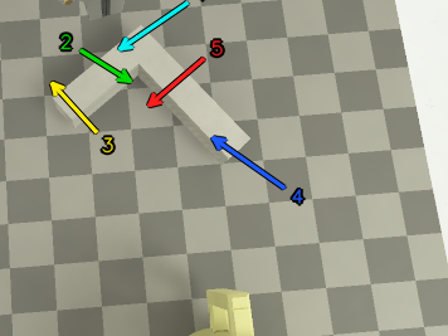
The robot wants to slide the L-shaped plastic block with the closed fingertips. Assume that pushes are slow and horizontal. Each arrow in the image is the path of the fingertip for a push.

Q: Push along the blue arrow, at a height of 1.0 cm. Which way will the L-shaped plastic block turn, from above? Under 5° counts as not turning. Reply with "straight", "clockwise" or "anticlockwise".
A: straight
